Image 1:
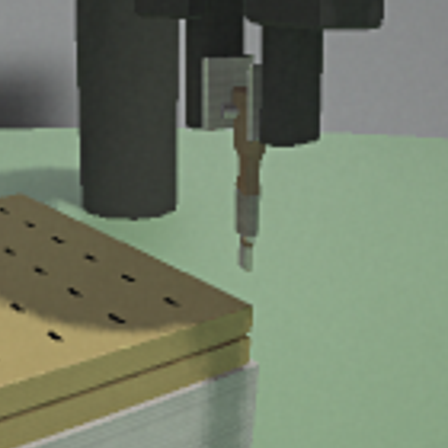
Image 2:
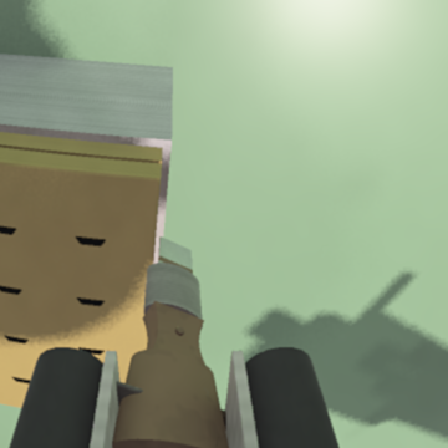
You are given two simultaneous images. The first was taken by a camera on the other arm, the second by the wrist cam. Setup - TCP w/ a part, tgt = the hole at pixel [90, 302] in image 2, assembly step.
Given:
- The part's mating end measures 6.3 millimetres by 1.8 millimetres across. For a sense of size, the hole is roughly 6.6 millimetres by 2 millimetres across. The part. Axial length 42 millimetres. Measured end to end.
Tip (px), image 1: [244, 267]
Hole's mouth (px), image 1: [115, 318]
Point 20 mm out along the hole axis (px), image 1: [114, 240]
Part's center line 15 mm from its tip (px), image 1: [247, 207]
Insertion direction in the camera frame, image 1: [0.04, 0.92, 0.39]
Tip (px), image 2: [173, 246]
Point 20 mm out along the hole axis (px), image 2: [75, 366]
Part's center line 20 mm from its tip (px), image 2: [173, 324]
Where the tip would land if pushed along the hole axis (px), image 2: [173, 211]
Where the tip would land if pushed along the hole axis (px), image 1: [241, 315]
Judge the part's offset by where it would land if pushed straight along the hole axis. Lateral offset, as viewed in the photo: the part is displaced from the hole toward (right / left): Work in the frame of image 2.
Right
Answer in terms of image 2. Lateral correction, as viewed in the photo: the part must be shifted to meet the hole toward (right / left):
Left
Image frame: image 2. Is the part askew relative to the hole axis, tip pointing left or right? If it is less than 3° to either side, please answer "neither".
neither
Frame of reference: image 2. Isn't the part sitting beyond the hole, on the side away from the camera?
No
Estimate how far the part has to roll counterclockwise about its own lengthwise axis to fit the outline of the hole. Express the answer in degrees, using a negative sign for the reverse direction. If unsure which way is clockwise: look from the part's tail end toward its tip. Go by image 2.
24
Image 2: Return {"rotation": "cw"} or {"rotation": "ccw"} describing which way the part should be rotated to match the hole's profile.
{"rotation": "ccw"}
